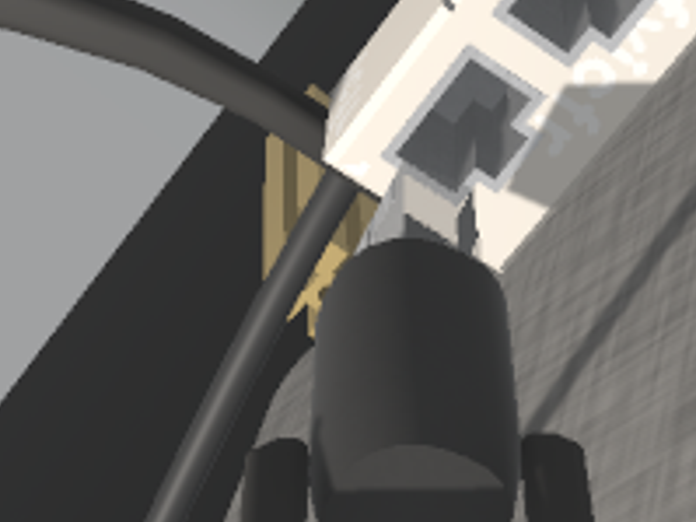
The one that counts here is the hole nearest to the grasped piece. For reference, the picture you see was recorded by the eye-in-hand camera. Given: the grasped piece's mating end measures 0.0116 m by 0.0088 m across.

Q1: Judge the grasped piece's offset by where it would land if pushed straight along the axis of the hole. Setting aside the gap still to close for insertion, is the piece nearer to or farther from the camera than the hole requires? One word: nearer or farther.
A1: farther
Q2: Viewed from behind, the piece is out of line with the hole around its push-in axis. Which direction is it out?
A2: Counterclockwise
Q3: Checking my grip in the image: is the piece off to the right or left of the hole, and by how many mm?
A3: Left, 5 mm
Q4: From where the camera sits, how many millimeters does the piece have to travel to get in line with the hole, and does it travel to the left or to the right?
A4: 5 mm, to the right
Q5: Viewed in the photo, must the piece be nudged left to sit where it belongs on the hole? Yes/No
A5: No
